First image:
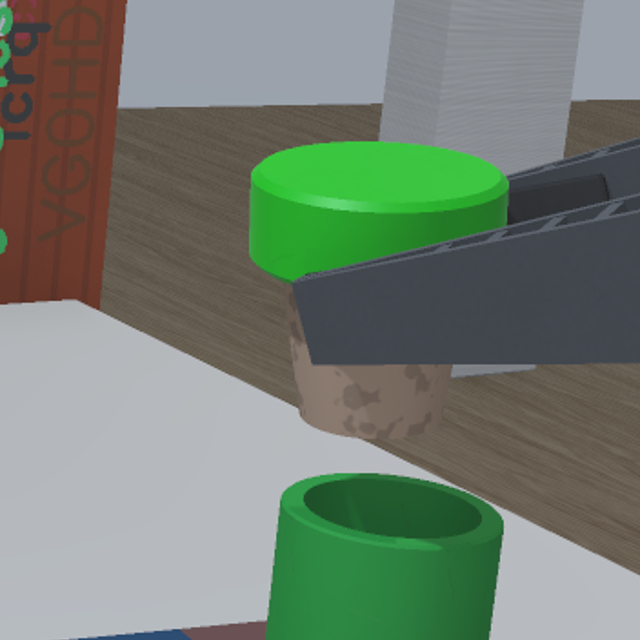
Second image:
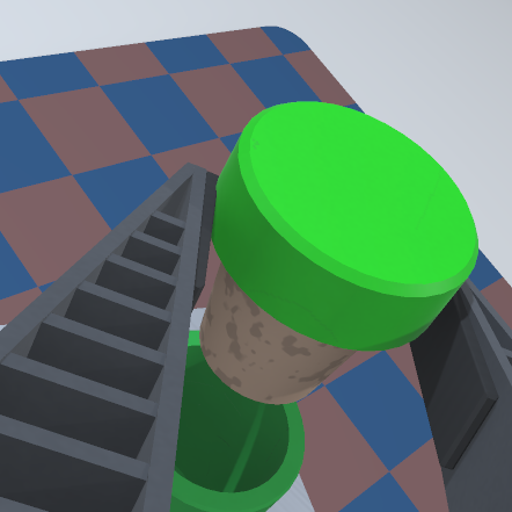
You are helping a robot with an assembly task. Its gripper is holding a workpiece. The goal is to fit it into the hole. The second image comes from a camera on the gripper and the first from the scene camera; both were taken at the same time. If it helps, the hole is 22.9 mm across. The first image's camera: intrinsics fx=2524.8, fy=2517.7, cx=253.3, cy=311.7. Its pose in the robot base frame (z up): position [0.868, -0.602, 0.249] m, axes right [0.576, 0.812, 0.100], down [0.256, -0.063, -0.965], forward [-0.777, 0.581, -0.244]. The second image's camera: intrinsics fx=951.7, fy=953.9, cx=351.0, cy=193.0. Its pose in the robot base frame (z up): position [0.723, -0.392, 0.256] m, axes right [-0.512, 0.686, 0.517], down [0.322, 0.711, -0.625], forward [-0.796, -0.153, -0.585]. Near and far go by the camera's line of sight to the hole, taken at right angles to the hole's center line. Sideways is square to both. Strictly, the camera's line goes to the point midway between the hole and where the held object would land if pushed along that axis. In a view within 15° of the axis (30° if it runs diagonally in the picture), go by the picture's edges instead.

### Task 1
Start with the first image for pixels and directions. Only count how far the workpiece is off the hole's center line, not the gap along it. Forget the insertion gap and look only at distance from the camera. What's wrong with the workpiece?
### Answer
Too far from the camera.
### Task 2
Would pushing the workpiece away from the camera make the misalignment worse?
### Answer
Yes
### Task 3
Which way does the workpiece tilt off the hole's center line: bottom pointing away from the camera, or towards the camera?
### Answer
away
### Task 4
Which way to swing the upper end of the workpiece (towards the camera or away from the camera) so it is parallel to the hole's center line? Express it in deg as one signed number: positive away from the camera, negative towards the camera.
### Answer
4
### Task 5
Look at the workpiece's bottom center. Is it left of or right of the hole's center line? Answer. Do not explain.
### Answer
left
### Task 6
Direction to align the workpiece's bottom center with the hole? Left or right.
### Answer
right
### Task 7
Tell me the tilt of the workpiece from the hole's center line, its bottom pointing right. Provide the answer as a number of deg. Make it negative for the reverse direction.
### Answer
4
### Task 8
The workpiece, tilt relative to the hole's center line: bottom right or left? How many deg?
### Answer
right, 4°
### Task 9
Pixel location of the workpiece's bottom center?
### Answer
(370, 413)
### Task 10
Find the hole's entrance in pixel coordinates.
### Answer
(392, 507)
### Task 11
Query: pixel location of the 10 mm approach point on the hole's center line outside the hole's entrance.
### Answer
(401, 432)
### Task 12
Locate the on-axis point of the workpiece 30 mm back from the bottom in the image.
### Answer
(379, 185)
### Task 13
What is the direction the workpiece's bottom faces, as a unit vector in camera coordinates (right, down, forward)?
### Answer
[-0.02, 0.95, 0.31]
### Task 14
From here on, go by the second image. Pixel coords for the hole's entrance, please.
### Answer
(217, 415)
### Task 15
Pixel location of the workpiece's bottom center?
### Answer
(261, 347)
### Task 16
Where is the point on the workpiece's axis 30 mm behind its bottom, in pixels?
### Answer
(359, 197)
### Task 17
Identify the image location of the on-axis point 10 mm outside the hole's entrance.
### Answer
(250, 379)
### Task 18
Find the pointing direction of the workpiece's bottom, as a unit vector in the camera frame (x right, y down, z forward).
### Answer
[-0.44, 0.69, 0.57]
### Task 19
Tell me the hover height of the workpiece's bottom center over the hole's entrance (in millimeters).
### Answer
11.5 mm
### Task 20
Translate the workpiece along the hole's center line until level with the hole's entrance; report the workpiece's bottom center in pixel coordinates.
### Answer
(224, 390)
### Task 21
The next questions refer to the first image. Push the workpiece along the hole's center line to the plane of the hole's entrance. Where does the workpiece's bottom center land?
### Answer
(360, 499)
